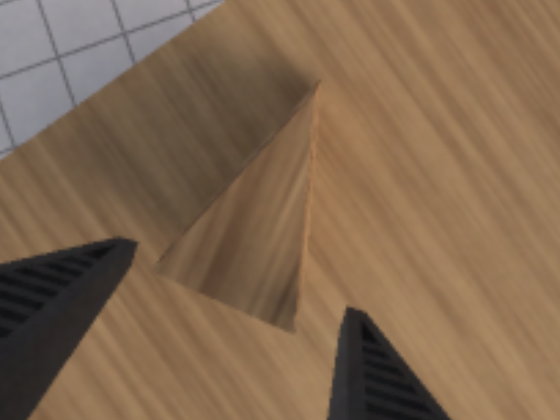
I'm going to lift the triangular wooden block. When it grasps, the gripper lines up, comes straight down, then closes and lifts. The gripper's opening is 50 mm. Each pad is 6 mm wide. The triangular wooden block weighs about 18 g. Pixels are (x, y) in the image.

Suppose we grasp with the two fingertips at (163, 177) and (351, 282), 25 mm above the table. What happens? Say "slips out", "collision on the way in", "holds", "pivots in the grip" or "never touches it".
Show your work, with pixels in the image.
Way in: clear.
The fingers overlap it by 8 mm from their tips.
Width at the pads: 26 mm
Once gripped, the pads press on it about 20° from head-on.
Weight: about 18 g
Center of mass: (260, 215), 1 mm horizontally from the middle of where it's gripped
The pads can hold that.
Answer: holds
